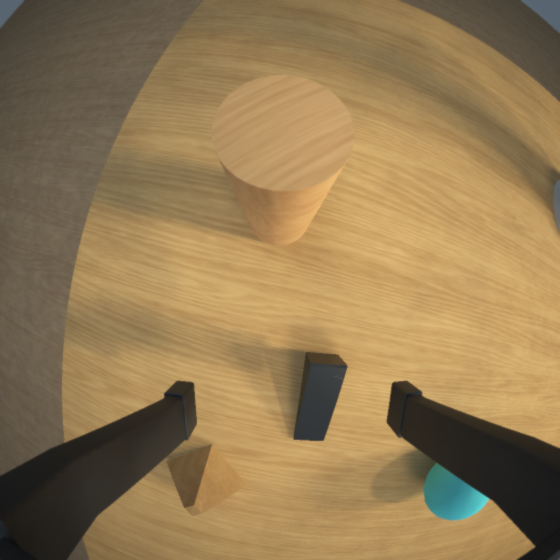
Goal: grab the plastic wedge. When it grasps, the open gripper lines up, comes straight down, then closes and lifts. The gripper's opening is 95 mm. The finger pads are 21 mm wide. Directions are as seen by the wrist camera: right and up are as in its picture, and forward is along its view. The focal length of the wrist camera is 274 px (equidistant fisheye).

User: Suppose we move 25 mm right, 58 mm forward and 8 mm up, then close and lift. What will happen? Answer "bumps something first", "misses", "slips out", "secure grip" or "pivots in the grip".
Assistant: secure grip

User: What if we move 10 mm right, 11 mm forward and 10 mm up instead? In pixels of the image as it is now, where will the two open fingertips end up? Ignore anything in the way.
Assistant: (219, 379) and (399, 376)

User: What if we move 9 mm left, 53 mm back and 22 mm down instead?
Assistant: (142, 507) and (404, 510)
